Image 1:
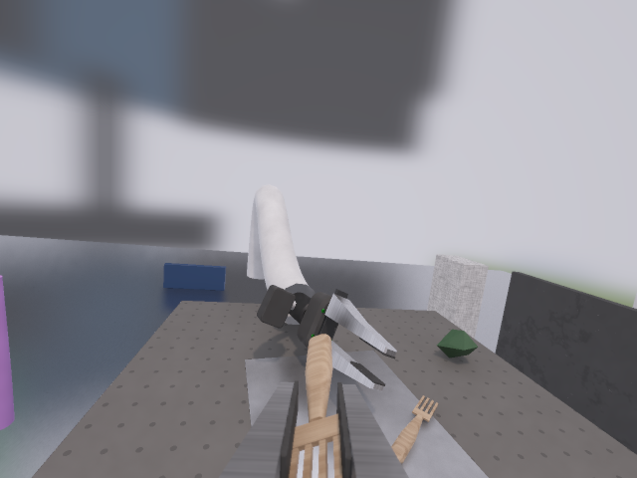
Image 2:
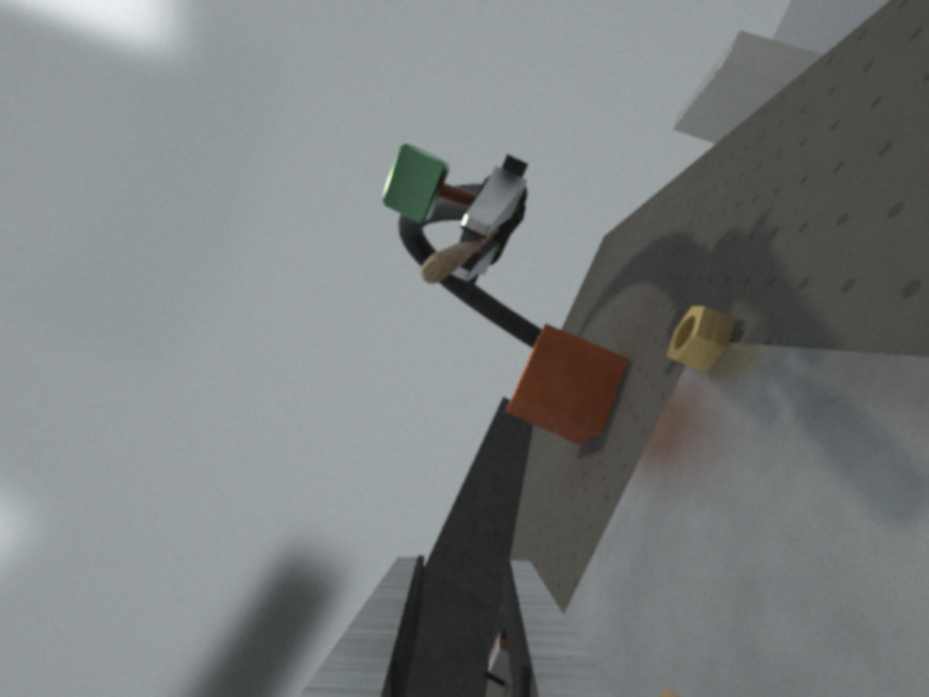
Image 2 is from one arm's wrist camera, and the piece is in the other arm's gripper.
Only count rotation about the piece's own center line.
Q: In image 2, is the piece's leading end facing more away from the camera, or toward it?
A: Toward

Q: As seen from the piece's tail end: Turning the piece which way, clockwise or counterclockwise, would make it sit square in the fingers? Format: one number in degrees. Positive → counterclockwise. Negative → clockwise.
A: -21
